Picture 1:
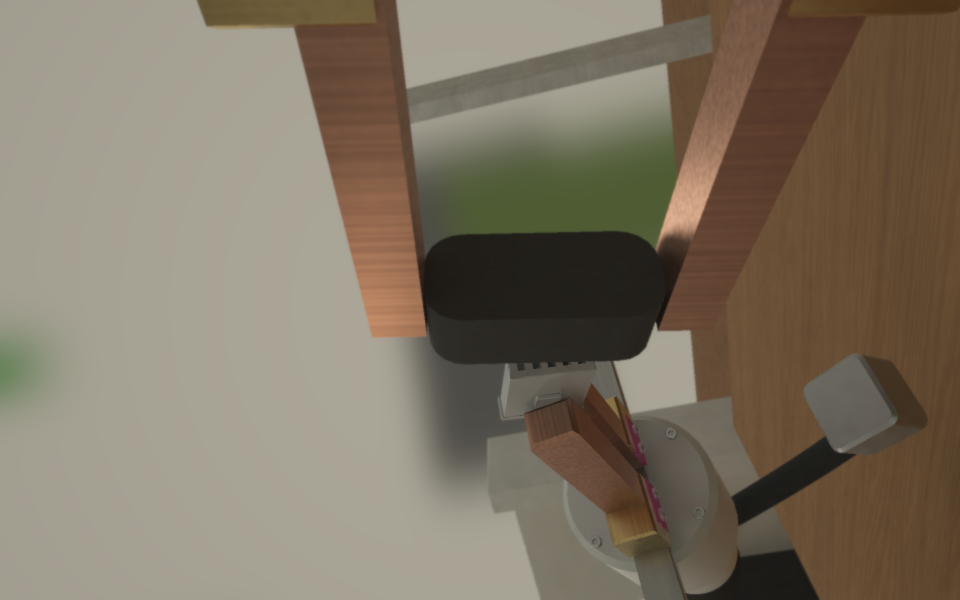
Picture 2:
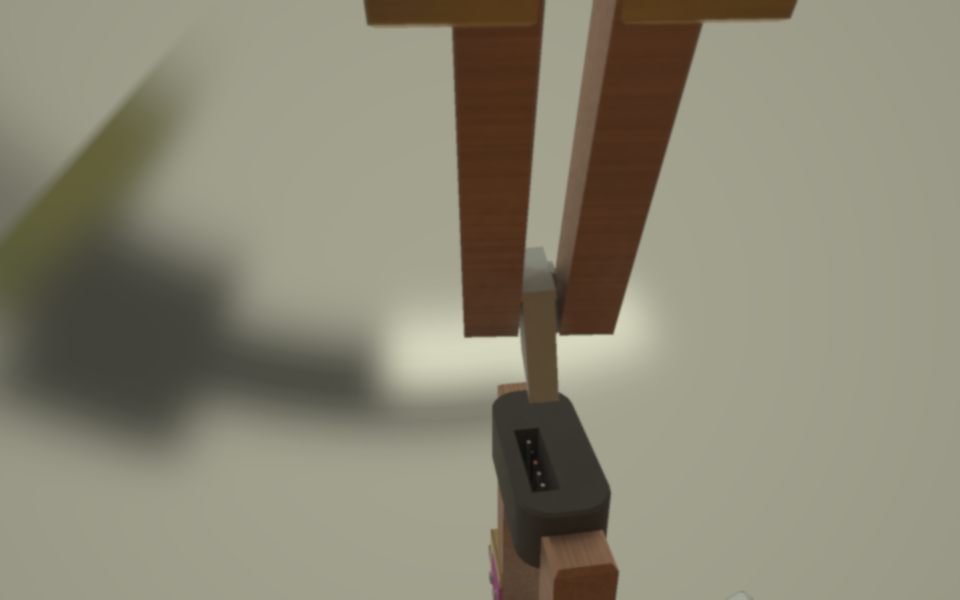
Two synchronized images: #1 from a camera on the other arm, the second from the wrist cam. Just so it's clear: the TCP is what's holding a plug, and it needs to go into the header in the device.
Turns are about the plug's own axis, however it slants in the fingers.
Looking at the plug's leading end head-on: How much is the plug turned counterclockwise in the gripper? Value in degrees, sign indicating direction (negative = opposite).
0

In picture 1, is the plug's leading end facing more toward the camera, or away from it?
Toward
